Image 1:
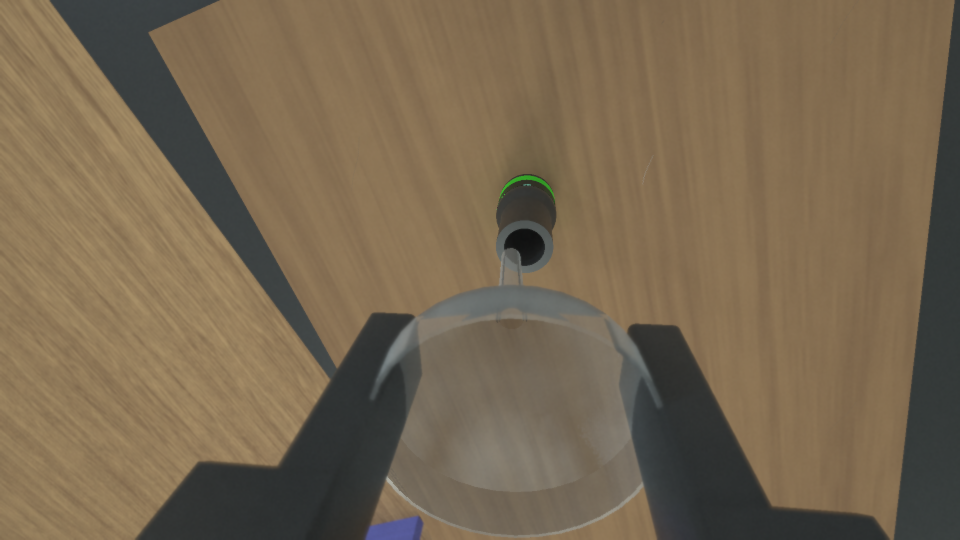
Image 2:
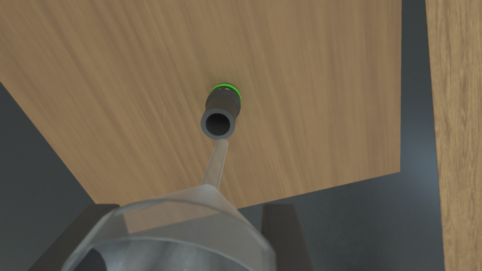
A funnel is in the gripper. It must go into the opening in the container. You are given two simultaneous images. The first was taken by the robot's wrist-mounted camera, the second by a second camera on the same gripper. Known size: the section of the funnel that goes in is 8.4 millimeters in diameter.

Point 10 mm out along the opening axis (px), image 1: (523, 257)
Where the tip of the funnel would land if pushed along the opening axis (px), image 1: (513, 237)
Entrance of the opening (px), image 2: (217, 124)
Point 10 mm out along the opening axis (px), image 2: (216, 130)
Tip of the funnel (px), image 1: (510, 256)
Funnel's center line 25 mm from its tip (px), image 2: (215, 167)
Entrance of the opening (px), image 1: (524, 247)
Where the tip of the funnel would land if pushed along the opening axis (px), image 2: (224, 130)
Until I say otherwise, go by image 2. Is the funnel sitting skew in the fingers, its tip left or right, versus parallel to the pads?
Right
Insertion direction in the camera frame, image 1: [0.10, -0.43, 0.90]
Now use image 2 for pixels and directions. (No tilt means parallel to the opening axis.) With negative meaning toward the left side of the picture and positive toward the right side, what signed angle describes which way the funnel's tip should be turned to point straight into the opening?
-2.6°
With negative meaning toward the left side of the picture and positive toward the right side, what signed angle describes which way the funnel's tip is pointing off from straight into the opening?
+2.6°
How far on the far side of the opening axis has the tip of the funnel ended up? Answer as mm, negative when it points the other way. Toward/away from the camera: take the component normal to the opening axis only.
+2.9
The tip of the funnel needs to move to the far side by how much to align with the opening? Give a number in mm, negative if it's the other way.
-2.9
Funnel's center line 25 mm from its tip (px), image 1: (511, 288)
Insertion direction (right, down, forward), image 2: [0.00, -0.42, 0.91]
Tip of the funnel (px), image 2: (222, 143)
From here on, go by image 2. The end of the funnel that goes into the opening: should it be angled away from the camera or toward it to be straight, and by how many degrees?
Away from the camera, 2.0°
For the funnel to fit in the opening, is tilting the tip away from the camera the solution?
Yes
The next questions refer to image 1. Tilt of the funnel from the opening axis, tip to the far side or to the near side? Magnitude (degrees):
1.4° to the far side
